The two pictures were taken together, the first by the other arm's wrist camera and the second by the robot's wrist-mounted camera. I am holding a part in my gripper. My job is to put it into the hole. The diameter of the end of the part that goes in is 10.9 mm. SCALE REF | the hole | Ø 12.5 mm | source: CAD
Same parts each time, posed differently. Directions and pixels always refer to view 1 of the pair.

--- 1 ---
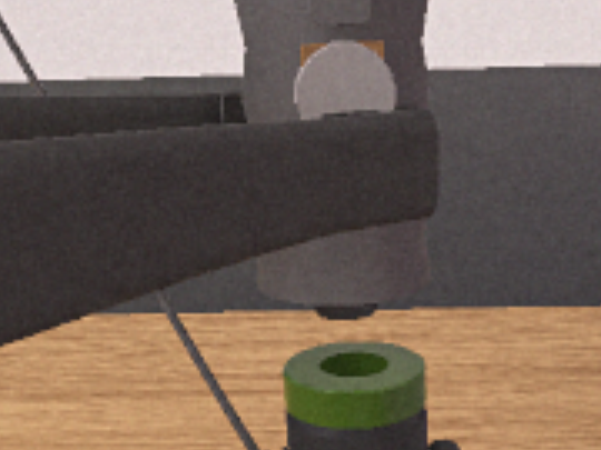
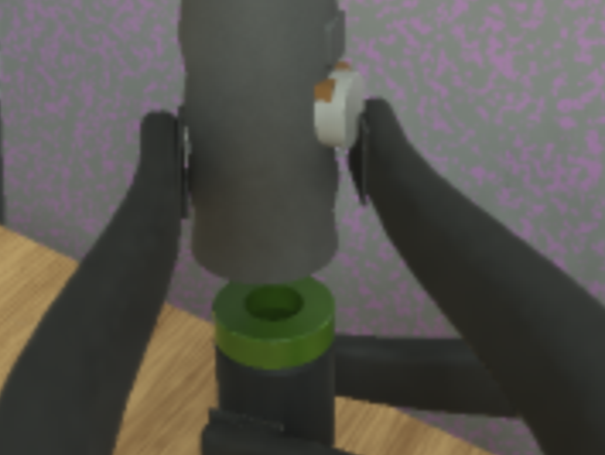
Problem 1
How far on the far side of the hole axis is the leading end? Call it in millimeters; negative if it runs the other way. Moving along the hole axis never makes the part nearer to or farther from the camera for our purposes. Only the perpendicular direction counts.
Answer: 1.2

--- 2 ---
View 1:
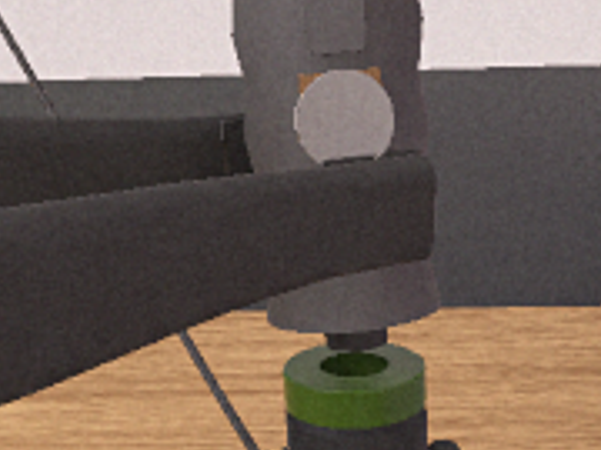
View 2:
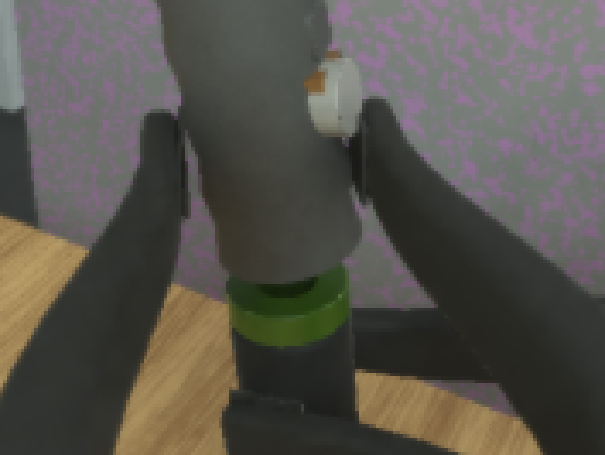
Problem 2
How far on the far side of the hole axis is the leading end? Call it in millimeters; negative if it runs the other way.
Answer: -1.8

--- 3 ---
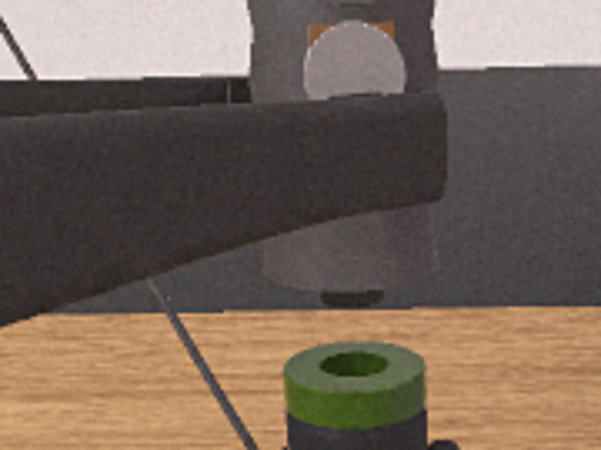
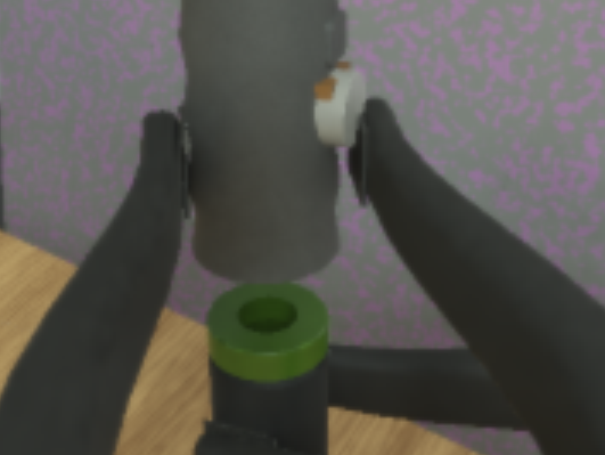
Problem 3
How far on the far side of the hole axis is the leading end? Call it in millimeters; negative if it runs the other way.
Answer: 0.0

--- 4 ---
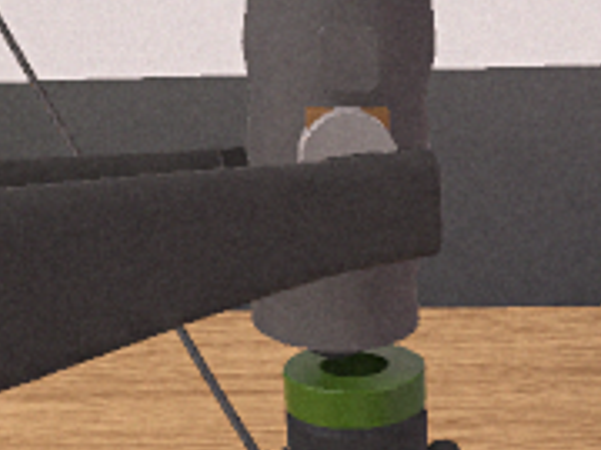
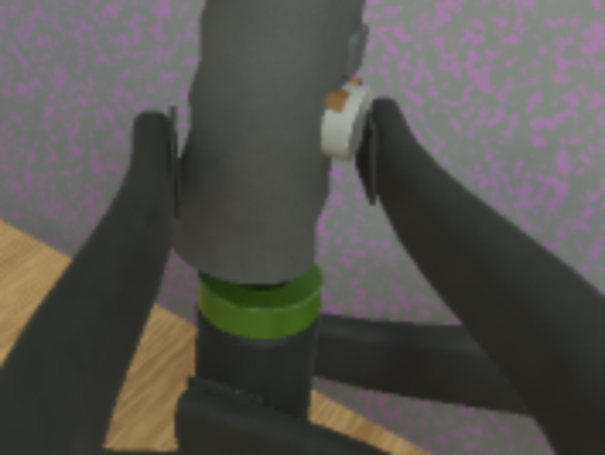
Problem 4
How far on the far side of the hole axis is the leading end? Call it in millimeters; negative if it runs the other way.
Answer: 3.8
